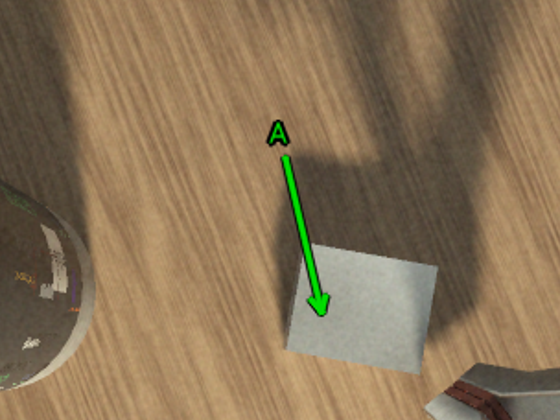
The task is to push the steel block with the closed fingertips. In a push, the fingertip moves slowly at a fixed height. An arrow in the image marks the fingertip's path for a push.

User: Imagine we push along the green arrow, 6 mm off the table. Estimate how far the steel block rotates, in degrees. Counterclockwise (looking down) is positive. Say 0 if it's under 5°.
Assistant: 47
